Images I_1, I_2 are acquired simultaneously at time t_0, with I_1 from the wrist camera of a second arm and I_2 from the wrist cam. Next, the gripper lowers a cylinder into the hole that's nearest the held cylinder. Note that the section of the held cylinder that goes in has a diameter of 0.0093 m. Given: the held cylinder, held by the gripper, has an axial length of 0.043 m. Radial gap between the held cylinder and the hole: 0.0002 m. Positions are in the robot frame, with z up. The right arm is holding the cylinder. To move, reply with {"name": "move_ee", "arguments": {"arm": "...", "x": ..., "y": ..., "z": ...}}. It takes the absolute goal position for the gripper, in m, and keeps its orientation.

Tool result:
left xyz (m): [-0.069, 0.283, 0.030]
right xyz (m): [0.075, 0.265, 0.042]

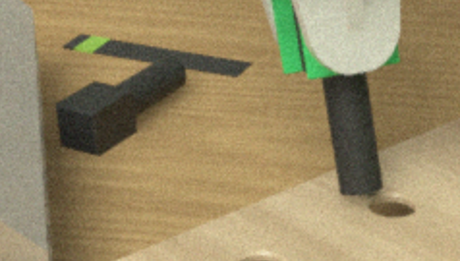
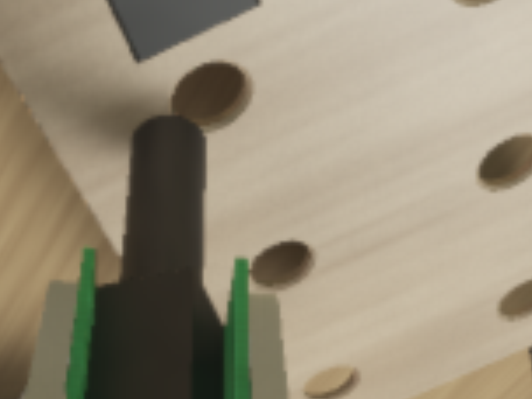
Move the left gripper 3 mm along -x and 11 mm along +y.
{"name": "move_ee", "arguments": {"arm": "left", "x": -0.072, "y": 0.294, "z": 0.030}}
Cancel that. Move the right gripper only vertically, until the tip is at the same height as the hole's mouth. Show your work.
Now at [0.075, 0.265, 0.042]
Move by [0.000, 0.000, -0.002]
x: 0.075 + 0.000 = 0.075
y: 0.265 + 0.000 = 0.265
z: 0.042 - 0.002 = 0.040
Answer: {"name": "move_ee", "arguments": {"arm": "right", "x": 0.075, "y": 0.265, "z": 0.040}}
